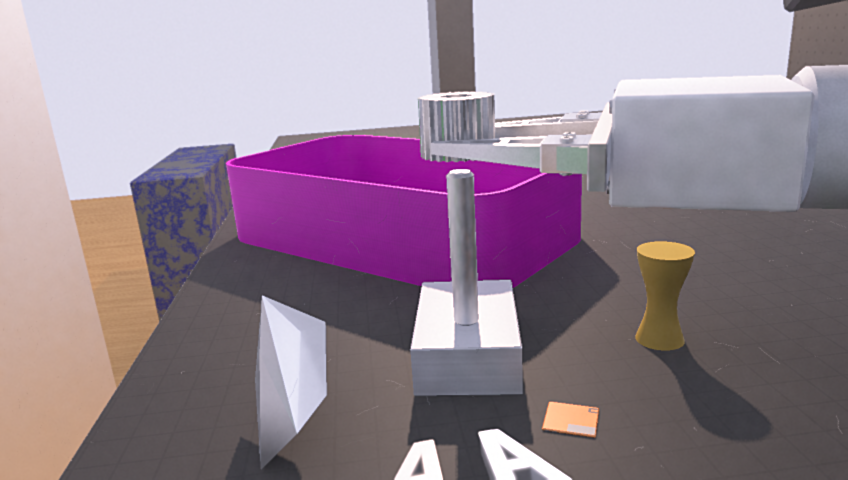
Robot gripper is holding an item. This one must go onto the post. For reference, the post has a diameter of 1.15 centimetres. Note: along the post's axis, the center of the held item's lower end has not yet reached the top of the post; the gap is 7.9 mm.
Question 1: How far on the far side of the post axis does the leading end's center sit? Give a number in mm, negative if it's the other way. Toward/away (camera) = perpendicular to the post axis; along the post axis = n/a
-1.6

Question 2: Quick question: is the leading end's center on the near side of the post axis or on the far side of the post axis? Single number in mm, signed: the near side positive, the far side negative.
1.6

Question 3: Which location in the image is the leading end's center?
(458, 154)

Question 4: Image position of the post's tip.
(459, 172)

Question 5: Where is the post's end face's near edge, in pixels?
(460, 174)

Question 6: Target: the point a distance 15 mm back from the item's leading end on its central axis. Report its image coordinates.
(456, 118)

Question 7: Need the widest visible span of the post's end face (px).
20

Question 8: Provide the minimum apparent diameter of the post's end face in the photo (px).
5

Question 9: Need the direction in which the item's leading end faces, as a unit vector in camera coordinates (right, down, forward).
[0.05, 0.95, 0.31]

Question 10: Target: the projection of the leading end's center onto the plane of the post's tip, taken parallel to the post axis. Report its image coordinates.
(459, 172)
